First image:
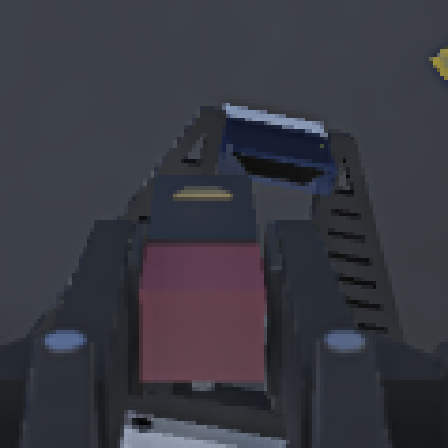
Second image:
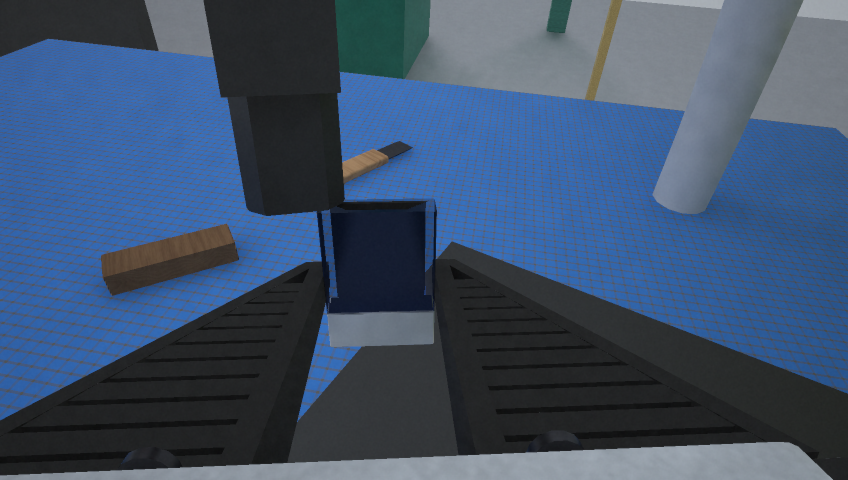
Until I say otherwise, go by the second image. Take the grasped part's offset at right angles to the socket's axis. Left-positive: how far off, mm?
15.1 mm
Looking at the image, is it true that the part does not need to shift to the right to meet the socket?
No
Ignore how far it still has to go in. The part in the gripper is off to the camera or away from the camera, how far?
To the camera, 2.7 mm.
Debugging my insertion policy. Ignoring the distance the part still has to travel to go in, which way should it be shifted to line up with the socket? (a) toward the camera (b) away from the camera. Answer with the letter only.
b
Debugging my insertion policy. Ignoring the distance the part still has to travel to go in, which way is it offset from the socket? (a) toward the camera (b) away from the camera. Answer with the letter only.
a
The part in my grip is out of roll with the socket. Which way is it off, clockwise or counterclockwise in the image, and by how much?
Counterclockwise, by 11°.
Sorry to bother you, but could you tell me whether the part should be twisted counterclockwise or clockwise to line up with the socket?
Clockwise
